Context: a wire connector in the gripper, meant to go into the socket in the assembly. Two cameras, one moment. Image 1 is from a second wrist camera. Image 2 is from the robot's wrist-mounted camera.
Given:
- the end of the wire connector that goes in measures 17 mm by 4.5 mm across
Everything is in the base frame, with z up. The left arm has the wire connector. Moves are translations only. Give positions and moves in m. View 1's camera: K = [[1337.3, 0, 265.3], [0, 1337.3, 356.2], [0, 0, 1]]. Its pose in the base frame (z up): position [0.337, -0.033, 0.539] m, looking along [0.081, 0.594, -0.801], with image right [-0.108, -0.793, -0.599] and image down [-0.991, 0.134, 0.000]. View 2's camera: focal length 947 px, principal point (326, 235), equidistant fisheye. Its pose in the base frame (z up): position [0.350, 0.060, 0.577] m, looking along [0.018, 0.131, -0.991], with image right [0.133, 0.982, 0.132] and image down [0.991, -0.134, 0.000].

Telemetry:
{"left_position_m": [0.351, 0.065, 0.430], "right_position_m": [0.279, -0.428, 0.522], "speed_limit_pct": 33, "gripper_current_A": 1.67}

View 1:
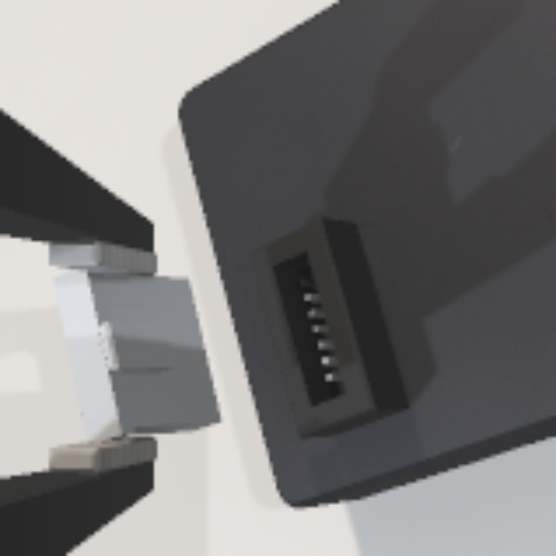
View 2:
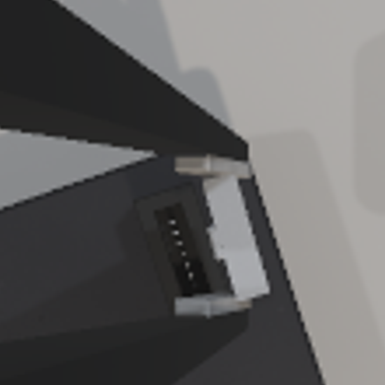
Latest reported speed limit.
33%

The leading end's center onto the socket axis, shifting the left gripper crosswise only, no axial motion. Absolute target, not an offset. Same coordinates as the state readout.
[0.353, 0.056, 0.430]

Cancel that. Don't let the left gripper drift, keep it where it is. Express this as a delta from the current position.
[0.000, 0.000, 0.000]
